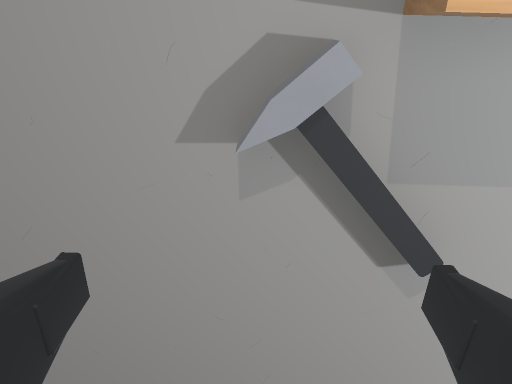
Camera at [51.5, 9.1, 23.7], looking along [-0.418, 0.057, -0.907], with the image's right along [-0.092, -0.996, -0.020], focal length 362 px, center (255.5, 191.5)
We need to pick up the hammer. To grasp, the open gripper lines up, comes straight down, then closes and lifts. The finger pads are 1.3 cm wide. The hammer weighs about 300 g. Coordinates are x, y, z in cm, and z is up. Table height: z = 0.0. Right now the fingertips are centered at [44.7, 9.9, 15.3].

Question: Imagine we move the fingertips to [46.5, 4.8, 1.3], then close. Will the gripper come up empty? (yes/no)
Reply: yes
